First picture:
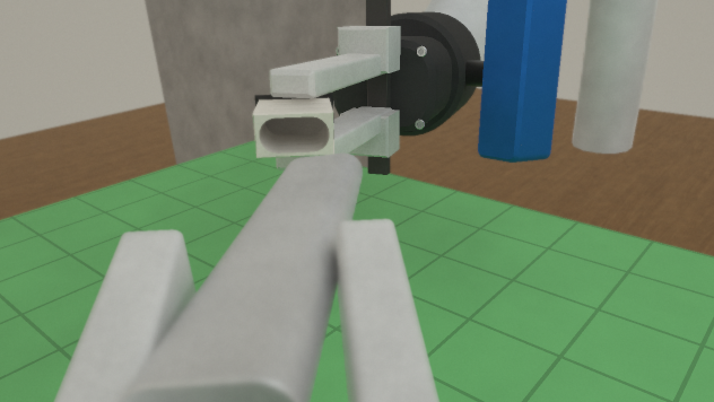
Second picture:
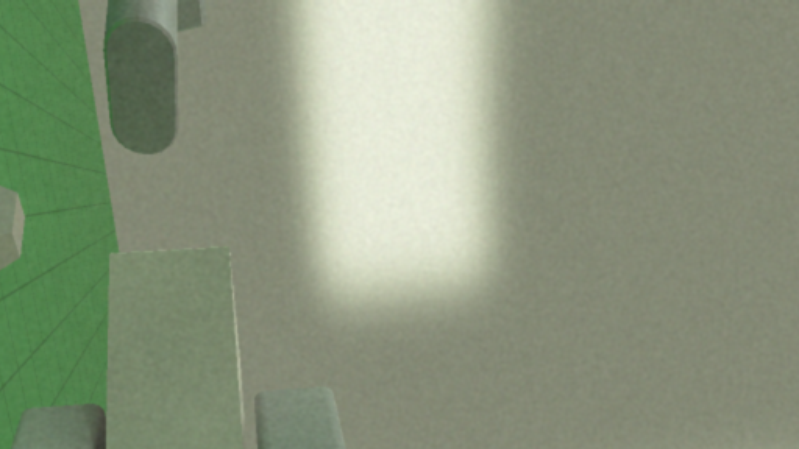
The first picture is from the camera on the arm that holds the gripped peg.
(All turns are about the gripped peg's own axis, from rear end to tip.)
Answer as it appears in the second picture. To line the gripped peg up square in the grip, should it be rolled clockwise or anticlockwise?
anticlockwise
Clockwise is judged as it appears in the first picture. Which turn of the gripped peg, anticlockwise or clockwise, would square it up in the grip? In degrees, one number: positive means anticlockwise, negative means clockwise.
-6
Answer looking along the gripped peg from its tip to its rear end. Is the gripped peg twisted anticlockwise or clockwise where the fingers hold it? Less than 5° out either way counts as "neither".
clockwise
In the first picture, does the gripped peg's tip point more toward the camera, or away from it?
away
